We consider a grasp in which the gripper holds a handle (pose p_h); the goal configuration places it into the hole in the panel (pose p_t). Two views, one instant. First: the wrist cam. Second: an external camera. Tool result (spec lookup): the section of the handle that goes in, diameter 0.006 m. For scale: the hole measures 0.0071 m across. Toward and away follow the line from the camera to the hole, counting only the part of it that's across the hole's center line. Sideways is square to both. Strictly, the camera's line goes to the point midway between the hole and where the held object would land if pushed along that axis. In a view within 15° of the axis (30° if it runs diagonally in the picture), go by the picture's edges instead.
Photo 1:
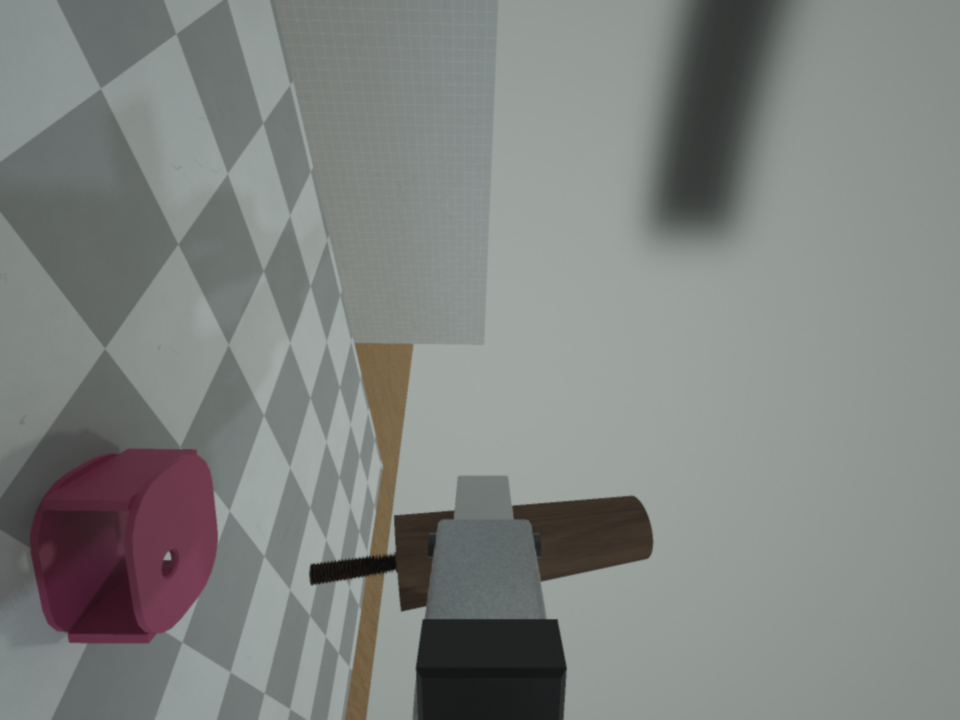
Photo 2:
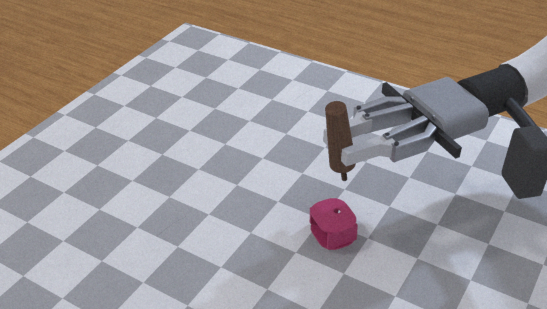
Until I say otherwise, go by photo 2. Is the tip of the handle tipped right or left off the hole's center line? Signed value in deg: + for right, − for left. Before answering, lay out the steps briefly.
Tip at [344, 179]
50 mm back along its center line: [340, 144]
If it were straight, that would be at [346, 140]
The difference has a component of 6.2 px left
At about 1.06 px/mm, that's 6.2 / 1.06 = 5.8 mm
Its tail end leans asin(5.8 / 50) = 7° that way, so its tip points right
Answer: 7
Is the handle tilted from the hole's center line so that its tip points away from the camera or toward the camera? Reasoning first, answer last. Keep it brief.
If it were straight, the handle would be seen about 48° from end-on
It's seen about 41° from end-on
Its tail end leans 48 - 41 = 7° toward the camera, so its tip points away from the camera
Answer: away
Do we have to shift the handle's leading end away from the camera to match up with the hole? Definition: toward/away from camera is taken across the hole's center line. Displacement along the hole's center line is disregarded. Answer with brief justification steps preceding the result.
Photo 2: tip at [344, 179], hole at [337, 210]
Photo 1: tip at [310, 574], hole at [170, 563]
Let g be the gap along the axis, d the offset away from photo 2's camera, and s the offset to the right in photo 2
s ≈ 6.0 mm
In photo 2 it looks 31.6 mm out along the axis: 0.71 g + 0.7 d = 31.6
In photo 1 it looks 2.5 mm across the axis (down is positive): 1.0 d + 0.09 s = 2.5
Solving: g = 42.6 mm, d = 2.0 mm
Answer: no
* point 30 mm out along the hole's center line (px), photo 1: [274, 564]
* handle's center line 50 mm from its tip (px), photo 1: [487, 548]
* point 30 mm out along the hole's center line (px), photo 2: [338, 189]
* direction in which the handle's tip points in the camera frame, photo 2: [0.16, 0.68, 0.72]
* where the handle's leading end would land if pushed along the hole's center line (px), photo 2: [342, 209]
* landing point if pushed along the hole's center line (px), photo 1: [157, 573]
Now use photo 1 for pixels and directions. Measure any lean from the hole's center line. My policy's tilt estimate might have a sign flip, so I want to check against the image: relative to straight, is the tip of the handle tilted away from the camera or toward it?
The tip is tilted toward the camera.
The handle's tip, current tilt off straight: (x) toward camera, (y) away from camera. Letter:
x
